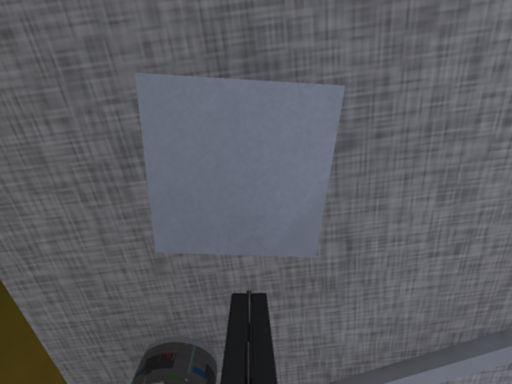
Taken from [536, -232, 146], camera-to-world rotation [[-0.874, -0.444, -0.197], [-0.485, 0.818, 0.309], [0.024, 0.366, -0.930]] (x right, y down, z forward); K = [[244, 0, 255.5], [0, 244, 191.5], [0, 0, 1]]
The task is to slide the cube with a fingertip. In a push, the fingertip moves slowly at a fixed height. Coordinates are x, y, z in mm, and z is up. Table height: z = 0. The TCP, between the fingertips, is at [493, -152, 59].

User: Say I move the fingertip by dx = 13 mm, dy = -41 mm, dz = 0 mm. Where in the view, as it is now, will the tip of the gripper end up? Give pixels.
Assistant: [267, 224]

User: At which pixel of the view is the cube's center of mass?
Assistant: [241, 157]

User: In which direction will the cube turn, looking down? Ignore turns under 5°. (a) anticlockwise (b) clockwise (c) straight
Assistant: a
